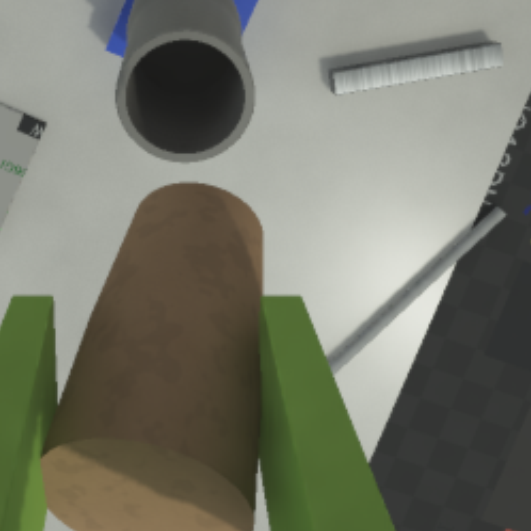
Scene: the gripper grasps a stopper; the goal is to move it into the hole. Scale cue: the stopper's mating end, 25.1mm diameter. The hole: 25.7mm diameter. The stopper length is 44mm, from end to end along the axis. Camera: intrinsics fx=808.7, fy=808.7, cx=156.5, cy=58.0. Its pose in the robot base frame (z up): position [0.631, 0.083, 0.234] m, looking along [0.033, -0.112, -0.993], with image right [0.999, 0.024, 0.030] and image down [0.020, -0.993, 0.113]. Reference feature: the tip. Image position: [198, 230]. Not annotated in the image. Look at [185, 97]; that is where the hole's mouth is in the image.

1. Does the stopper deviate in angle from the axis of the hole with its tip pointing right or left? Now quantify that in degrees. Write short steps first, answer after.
Tip at [198, 230]
30 mm back along its center line: [164, 395]
If it were straight, that would be at [203, 339]
The difference has a component of 41.2 px left
At about 7.71 px/mm, that's 41.2 / 7.71 = 5.3 mm
Its tail end leans asin(5.3 / 30) = 10° that way, so its tip points right
=> right, 10 degrees

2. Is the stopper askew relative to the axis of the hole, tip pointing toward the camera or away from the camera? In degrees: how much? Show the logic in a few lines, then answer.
Tip at [198, 230]
30 mm back along its center line: [164, 395]
If it were straight, that would be at [203, 339]
The difference has a component of 65.7 px away from the camera
At about 6.72 px/mm, that's 65.7 / 6.72 = 9.8 mm
Its tail end leans asin(9.8 / 30) = 19° that way, so its tip points toward the camera
=> toward, 19 degrees

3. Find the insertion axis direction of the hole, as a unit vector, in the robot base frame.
[0.06, 0.14, -0.99]

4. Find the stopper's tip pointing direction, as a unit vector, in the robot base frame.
[0.21, 0.47, -0.86]

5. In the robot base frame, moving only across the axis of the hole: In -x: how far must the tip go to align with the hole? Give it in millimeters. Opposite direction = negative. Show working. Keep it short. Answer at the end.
Move right ≈ -1.6 mm, along [1.00, 0.06, 0.06]
Move away from the camera ≈ -8.4 mm, along [0.07, -0.99, -0.14]
x: -1.6 × 1.0 + -8.4 × 0.07 = -2.2 mm
=> 2.2

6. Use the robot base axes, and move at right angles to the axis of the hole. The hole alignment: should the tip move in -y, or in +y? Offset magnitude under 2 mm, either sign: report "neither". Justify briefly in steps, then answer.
Move right ≈ -1.6 mm, along [1.00, 0.06, 0.06]
Move away from the camera ≈ -8.4 mm, along [0.07, -0.99, -0.14]
y: -1.6 × 0.06 + -8.4 × -0.99 = 8.2 mm
=> +y

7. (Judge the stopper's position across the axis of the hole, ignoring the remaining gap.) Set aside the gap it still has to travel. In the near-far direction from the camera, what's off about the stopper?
It's too far from the camera.

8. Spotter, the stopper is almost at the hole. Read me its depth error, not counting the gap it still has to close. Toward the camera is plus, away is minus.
-8.4 mm

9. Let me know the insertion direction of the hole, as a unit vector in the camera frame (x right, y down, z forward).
[0.03, -0.25, 0.97]

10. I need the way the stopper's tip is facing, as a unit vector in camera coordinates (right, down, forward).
[0.19, -0.56, 0.81]

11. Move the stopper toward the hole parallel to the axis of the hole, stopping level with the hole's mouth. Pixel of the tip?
[193, 134]

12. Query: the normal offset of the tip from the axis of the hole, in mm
8.6 mm
